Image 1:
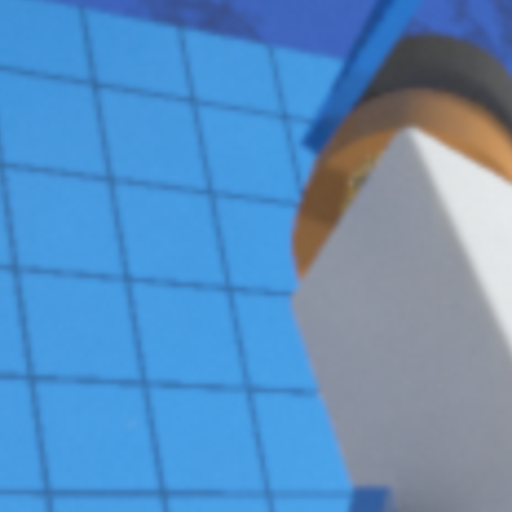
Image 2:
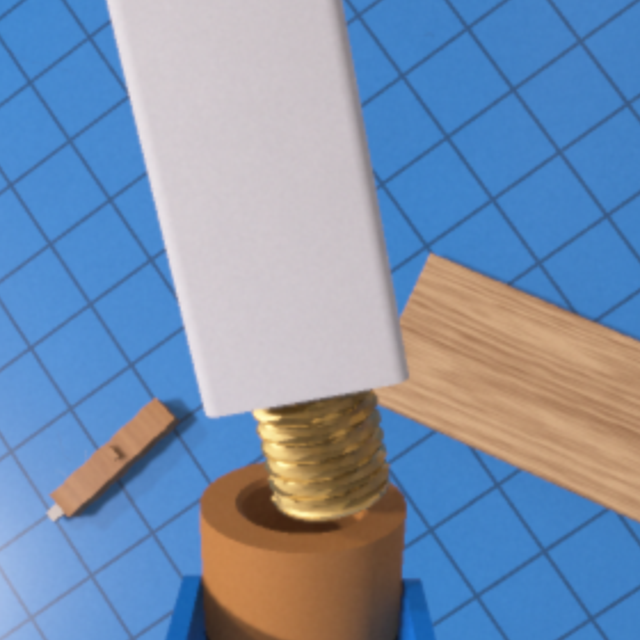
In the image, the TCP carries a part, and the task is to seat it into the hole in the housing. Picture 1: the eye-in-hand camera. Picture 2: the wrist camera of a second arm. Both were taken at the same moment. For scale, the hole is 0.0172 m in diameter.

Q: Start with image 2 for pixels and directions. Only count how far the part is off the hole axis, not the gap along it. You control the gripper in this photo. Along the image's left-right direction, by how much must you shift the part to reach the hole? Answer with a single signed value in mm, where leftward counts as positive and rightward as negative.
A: +4.0 mm
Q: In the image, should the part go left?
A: Yes
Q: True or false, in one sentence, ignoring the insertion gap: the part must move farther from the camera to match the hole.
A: True, it must move farther from the camera.
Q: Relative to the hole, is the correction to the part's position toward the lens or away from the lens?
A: Away from the lens
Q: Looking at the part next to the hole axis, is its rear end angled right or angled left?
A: Left
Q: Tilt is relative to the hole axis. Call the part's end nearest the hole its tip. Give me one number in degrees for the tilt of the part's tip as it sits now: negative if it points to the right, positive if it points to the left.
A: -12°
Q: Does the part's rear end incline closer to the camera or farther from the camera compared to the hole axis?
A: Closer
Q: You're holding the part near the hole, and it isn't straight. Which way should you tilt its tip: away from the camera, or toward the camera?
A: toward
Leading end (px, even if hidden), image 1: (409, 205)
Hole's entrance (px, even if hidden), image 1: (414, 248)
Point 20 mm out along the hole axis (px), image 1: (405, 308)
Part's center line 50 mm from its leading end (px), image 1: (497, 405)
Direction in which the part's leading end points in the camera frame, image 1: [-0.24, -0.44, 0.87]
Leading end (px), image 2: (332, 490)
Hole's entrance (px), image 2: (303, 501)
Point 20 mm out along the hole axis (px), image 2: (305, 363)
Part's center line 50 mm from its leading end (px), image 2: (247, 81)
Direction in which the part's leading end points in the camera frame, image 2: [0.20, 0.84, 0.50]
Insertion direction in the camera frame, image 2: [-0.01, 0.89, 0.46]
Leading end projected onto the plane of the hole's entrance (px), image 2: (331, 519)
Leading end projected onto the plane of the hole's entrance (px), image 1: (411, 194)
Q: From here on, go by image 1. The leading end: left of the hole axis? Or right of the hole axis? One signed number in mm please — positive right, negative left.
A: -1.3
